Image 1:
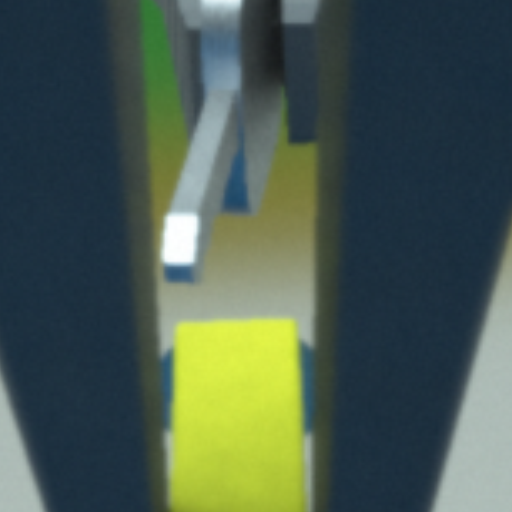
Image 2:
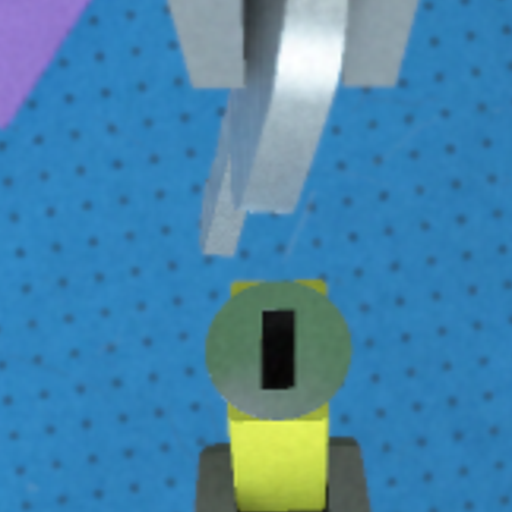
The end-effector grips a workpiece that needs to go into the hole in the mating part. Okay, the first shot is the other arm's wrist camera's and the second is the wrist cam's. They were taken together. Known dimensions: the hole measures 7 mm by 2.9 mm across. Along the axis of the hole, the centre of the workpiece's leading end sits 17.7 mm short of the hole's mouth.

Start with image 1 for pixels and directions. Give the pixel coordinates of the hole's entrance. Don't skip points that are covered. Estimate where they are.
(240, 392)

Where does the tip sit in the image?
(178, 272)

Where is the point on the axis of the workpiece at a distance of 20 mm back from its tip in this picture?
(219, 138)

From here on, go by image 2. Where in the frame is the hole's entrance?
(278, 349)

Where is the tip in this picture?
(214, 234)

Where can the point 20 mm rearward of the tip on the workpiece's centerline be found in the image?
(250, 101)

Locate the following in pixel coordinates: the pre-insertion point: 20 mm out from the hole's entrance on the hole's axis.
(275, 245)

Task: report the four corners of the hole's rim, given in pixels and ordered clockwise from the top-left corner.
(261, 310), (295, 309), (295, 388), (261, 389)

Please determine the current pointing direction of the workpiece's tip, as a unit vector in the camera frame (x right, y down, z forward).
[-0.19, 0.60, 0.78]

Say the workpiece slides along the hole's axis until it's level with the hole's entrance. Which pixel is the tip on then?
(222, 326)

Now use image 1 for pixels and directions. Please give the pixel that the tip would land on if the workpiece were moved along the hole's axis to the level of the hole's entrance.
(175, 418)

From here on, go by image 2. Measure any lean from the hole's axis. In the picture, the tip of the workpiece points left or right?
left

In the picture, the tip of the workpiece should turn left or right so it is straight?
right

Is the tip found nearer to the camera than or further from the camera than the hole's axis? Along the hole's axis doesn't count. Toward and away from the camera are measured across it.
Further

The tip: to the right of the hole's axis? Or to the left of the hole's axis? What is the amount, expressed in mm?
4.5 mm left

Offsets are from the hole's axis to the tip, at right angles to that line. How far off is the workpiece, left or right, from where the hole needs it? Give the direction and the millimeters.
4.5 mm left
